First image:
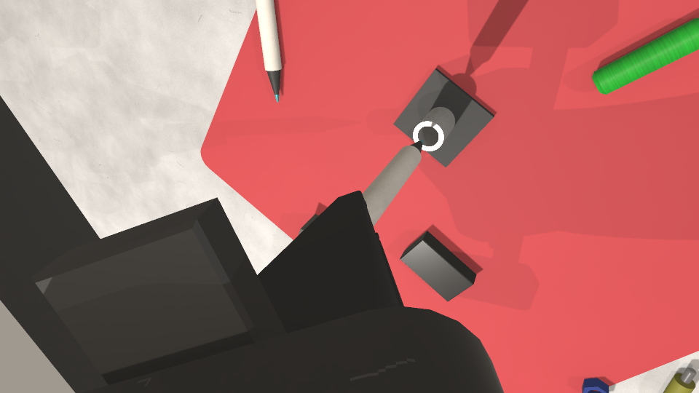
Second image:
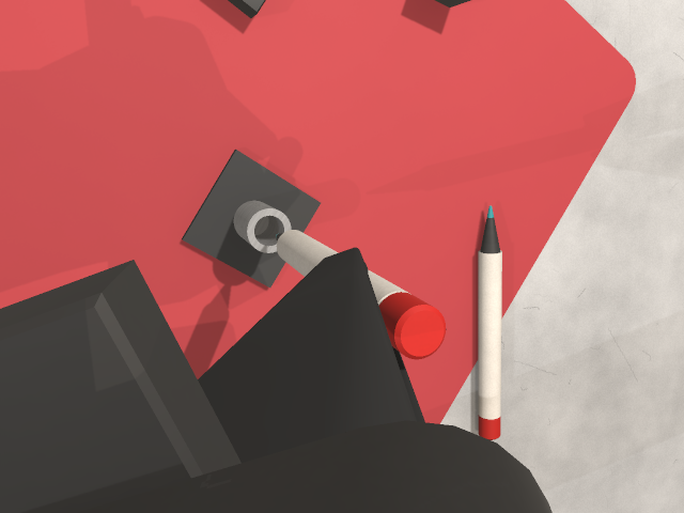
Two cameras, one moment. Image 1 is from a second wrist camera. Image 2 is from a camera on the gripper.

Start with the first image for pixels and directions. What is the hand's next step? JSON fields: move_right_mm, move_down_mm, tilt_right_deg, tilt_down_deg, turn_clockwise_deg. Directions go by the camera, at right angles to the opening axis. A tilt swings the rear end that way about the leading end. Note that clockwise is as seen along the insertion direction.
{"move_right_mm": 1.0, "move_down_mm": 0.5, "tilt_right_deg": -1, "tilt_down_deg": 0, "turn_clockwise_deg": 0}
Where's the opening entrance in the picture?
[428, 136]
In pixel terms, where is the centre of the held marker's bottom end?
[422, 140]
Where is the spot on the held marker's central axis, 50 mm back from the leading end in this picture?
[394, 175]
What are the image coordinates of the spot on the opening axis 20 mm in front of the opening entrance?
[418, 148]
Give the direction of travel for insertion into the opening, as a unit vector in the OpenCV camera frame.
[0.42, -0.45, 0.79]
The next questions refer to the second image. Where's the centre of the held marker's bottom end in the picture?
[277, 235]
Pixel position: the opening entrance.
[269, 230]
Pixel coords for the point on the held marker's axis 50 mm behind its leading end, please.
[312, 259]
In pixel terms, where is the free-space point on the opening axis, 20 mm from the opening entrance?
[281, 238]
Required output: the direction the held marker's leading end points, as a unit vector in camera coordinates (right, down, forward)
[-0.33, -0.19, 0.92]
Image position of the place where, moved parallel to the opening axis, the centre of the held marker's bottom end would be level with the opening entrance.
[271, 232]
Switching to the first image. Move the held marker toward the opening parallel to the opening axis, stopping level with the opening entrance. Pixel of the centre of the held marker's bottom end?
[426, 135]
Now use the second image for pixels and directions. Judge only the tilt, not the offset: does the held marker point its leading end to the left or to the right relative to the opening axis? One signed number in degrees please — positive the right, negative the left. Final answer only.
1
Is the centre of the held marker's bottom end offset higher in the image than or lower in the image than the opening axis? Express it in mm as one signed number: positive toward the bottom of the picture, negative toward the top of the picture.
1
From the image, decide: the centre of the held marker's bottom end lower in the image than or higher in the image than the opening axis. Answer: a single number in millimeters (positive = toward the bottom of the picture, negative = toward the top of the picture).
1
